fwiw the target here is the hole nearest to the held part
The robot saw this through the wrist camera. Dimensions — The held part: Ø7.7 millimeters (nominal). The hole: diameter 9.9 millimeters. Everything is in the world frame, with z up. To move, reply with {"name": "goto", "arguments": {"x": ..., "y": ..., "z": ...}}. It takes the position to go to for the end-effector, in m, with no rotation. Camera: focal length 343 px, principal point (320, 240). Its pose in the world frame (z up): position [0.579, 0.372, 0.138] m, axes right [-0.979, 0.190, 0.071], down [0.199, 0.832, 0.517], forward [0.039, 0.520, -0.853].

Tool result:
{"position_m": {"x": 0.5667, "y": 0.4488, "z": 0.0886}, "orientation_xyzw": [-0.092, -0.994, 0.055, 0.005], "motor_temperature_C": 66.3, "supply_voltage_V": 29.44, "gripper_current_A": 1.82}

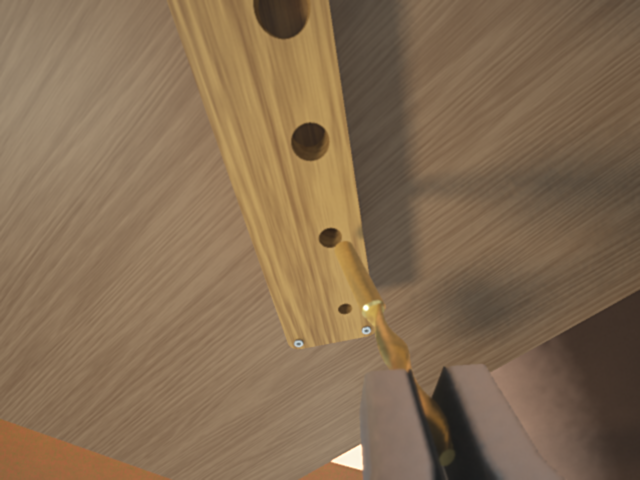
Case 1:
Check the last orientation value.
[-0.092, -0.994, 0.055, 0.005]

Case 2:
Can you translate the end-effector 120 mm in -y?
{"name": "goto", "arguments": {"x": 0.5667, "y": 0.3288, "z": 0.0886}}
